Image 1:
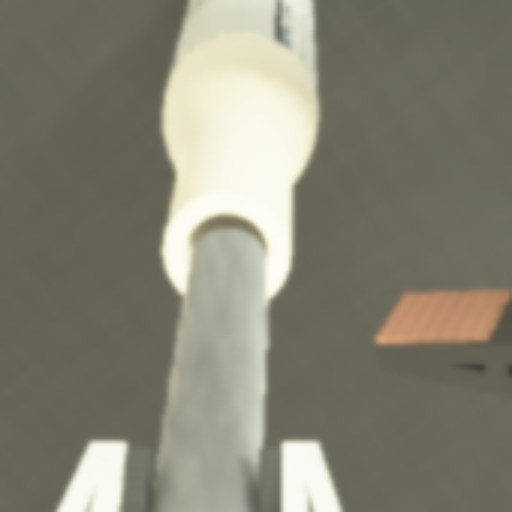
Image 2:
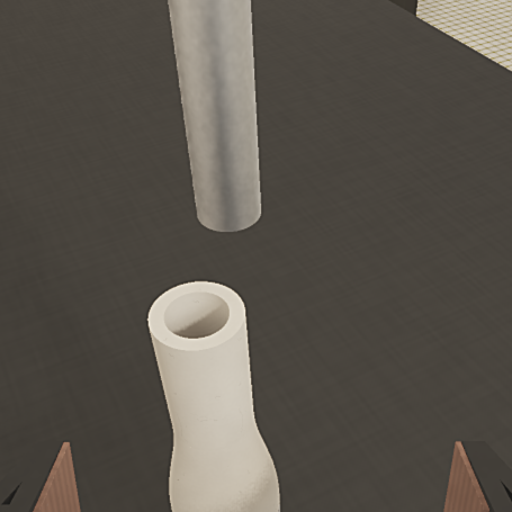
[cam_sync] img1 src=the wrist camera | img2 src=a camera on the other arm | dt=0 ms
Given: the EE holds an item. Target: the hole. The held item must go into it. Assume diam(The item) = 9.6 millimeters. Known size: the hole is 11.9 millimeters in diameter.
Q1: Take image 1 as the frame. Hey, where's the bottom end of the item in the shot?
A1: (228, 266)
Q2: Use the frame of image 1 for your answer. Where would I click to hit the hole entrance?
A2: (227, 253)
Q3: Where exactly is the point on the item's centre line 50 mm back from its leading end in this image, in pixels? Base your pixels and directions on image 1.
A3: (208, 477)
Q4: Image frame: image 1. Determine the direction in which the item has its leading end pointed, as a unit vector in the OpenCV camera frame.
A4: [0.00, -0.55, 0.84]
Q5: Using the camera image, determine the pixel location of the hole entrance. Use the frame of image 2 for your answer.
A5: (196, 314)
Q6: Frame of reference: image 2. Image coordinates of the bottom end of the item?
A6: (229, 212)
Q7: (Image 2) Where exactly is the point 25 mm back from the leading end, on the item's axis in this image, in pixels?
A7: (213, 46)
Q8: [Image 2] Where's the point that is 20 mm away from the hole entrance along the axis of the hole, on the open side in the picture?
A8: (182, 225)
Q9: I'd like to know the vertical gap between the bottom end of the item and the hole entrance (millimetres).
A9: 24.4 mm
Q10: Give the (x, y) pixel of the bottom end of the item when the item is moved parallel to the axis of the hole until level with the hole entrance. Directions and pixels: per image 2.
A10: (239, 324)
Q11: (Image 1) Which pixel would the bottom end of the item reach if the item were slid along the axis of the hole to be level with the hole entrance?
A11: (235, 196)
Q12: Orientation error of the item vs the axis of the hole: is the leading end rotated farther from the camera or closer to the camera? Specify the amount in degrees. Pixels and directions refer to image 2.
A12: 0 degrees
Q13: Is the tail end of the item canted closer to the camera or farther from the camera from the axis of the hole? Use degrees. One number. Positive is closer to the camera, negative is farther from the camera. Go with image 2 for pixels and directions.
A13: 0
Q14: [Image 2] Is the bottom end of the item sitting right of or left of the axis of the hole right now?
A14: right
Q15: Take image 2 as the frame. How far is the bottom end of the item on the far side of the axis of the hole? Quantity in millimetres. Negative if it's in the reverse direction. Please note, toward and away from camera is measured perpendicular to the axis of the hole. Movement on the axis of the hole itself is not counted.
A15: -3.8
